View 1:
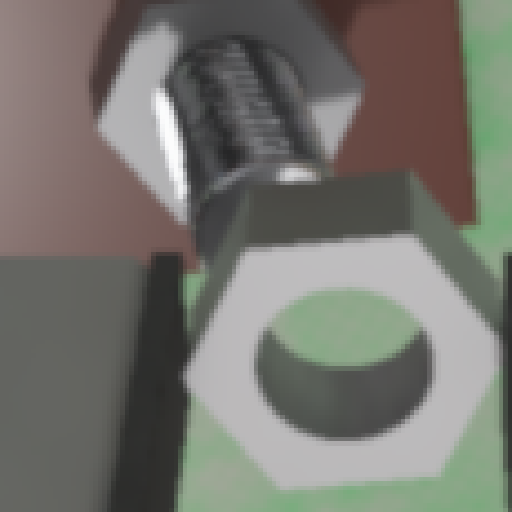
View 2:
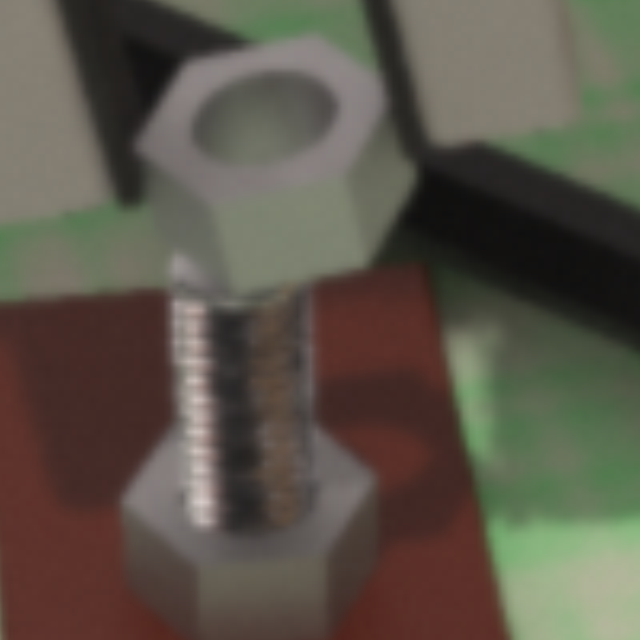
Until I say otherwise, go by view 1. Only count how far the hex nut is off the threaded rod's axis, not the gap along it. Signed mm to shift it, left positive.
2.9 mm
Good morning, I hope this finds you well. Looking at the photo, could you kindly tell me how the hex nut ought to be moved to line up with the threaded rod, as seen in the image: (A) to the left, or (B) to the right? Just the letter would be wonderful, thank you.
A
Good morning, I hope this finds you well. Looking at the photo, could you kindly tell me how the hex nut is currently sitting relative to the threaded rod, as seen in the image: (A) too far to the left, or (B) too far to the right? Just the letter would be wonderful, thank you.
B
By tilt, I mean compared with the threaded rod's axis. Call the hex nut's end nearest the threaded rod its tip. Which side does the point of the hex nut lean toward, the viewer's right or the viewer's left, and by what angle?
The viewer's right, 10°
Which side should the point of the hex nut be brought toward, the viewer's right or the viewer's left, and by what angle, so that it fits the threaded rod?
The viewer's left, 10°
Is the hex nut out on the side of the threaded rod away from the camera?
Yes
